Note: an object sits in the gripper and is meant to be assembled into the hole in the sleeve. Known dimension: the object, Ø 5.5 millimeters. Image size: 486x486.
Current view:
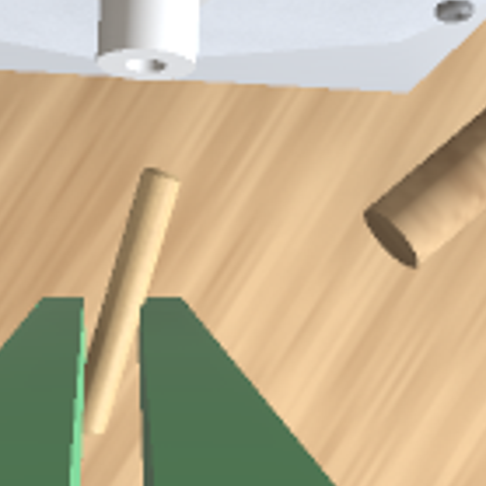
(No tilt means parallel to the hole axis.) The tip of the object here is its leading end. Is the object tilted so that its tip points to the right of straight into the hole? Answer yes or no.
yes

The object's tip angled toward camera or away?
toward

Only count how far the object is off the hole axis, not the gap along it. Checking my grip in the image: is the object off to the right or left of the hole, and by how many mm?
Right, 3.1 mm

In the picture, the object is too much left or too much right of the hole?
Too much right

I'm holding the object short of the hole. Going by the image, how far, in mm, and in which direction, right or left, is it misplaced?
3.1 mm, right
